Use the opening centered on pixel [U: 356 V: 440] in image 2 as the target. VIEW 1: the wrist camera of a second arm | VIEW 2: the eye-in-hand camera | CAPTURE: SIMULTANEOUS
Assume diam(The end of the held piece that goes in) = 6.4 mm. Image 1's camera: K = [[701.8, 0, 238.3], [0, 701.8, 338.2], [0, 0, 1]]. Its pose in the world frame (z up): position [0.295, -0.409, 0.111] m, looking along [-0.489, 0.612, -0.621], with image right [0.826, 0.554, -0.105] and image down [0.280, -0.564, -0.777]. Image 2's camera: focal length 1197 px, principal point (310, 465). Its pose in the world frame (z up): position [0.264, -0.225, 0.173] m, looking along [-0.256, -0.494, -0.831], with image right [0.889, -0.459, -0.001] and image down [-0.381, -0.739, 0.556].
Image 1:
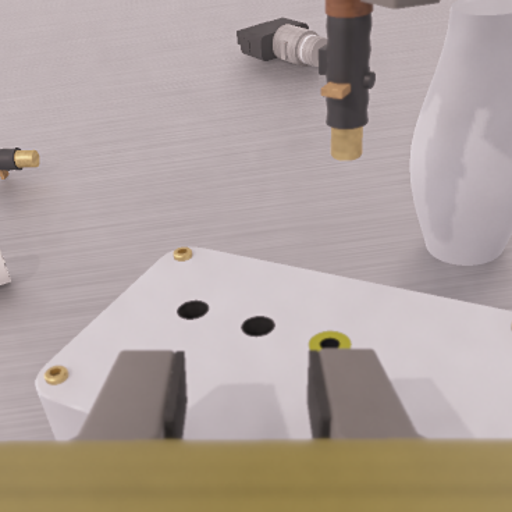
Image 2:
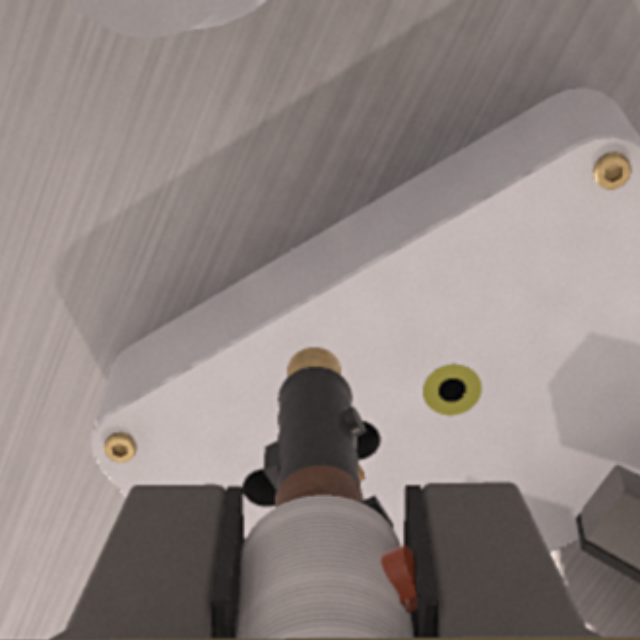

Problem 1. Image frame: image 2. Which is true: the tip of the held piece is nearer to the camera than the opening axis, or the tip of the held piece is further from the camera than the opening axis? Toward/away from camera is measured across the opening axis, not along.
Nearer

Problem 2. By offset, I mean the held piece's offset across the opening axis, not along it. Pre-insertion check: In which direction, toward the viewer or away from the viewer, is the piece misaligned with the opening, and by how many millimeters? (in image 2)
Toward the viewer, 28 mm

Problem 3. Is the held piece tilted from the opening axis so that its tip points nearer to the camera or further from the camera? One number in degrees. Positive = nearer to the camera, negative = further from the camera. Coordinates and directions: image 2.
-1

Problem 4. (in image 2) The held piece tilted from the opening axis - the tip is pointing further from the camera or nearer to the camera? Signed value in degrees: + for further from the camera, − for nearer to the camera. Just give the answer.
1

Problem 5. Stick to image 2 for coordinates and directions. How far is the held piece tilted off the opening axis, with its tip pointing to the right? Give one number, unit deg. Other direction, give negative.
-1

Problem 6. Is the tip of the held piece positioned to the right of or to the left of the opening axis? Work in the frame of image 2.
Left

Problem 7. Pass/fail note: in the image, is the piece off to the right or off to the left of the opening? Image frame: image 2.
Off to the left
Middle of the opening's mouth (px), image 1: (258, 326)
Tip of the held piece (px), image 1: (346, 154)
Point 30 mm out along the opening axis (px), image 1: (243, 198)
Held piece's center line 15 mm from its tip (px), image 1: (347, 81)
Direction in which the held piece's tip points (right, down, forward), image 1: [0.08, 0.78, 0.63]
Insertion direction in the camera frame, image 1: [0.10, 0.78, 0.62]
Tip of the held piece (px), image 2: (314, 370)
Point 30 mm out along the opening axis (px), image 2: (363, 564)
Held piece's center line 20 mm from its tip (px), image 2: (317, 460)
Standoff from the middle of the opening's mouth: 28 mm
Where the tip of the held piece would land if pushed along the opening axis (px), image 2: (313, 270)
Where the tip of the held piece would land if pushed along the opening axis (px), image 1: (347, 268)

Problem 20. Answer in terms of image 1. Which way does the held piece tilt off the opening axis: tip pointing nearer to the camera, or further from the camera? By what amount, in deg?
0°

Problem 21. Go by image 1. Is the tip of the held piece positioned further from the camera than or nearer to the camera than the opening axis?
Further

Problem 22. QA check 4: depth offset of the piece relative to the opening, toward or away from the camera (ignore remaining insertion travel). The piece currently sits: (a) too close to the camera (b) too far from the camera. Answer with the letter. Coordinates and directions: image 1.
b
